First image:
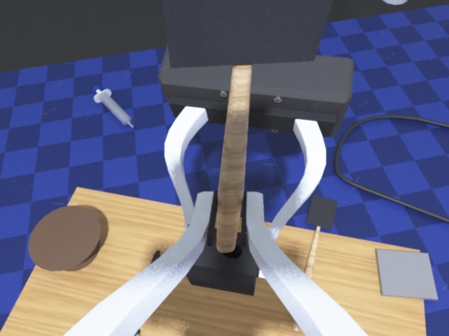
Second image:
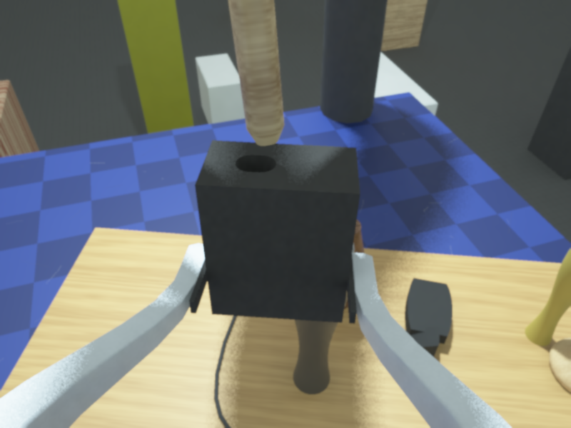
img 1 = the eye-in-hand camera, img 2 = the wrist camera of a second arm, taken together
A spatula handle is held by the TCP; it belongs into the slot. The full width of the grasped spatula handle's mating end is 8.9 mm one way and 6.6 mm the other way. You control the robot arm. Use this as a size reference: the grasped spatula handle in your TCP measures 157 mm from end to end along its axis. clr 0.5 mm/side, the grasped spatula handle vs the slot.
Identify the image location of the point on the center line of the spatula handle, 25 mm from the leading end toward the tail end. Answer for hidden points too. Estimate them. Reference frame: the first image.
(227, 228)

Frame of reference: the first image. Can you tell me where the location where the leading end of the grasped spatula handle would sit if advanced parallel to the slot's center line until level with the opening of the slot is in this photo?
(226, 252)

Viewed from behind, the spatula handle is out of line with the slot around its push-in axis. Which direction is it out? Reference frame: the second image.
Counterclockwise

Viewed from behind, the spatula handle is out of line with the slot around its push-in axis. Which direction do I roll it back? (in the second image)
Clockwise

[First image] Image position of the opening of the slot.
(232, 250)

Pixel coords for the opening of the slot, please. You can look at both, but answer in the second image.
(255, 163)

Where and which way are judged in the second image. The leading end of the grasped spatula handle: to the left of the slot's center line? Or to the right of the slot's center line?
Right

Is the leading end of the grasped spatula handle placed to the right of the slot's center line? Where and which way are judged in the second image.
Yes

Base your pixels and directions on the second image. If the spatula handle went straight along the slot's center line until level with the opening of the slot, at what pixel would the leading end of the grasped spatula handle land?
(267, 161)

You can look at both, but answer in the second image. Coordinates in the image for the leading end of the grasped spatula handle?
(267, 140)

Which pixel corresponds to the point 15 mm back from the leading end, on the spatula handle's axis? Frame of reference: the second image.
(260, 81)

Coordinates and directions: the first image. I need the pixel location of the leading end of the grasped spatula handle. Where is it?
(225, 248)

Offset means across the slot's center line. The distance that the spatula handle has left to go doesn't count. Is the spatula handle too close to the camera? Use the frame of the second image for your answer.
No.

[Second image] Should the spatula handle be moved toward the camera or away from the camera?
toward the camera

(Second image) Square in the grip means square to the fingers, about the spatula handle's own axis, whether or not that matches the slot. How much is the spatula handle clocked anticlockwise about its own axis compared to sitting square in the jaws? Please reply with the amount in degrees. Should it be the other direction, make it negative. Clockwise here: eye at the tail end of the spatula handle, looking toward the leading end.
8

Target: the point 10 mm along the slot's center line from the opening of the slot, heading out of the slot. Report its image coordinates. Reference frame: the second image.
(254, 126)

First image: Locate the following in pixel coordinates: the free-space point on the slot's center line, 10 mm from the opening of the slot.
(231, 243)
